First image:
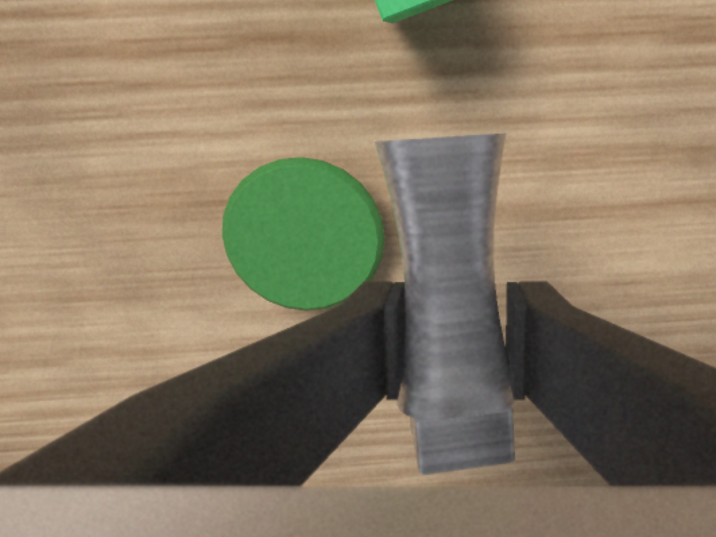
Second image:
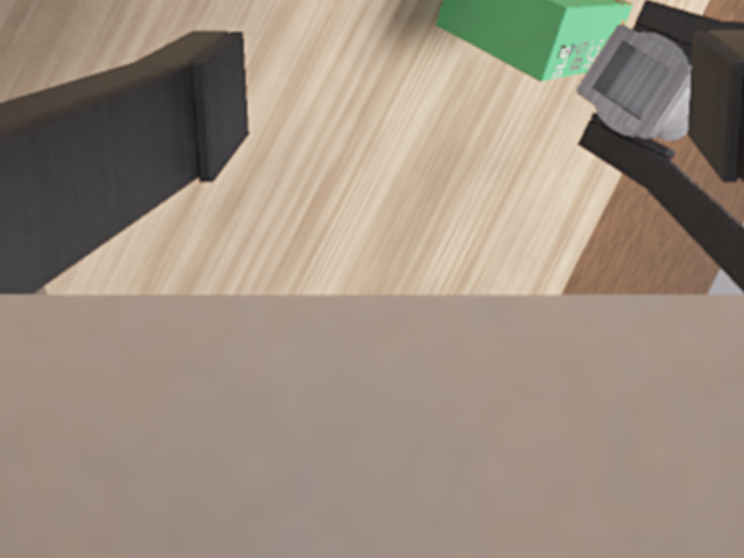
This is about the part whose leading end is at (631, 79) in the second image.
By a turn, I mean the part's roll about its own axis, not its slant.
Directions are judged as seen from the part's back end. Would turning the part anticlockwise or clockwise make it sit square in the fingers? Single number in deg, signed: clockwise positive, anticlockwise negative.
9
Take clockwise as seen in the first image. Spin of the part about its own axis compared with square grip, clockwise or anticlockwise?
anticlockwise
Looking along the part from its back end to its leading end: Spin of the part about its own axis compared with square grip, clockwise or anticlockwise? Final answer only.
anticlockwise
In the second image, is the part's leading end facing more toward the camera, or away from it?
toward
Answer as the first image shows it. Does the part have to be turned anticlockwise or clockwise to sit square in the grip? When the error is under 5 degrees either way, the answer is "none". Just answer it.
clockwise
